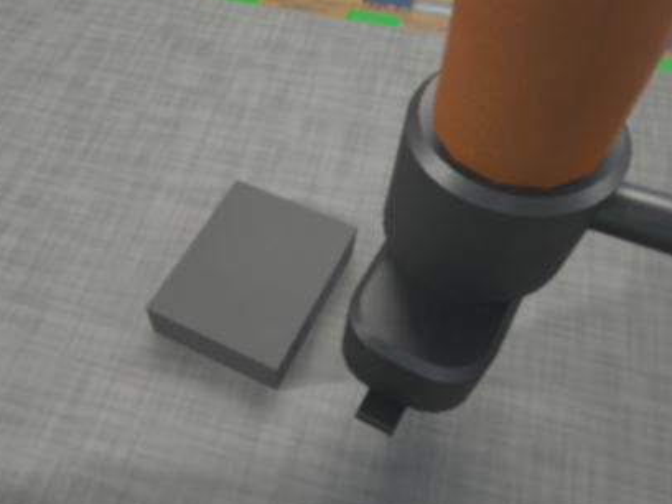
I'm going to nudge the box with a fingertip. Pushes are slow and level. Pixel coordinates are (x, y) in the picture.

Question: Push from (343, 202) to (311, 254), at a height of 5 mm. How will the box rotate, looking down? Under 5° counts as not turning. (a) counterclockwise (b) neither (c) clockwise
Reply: c
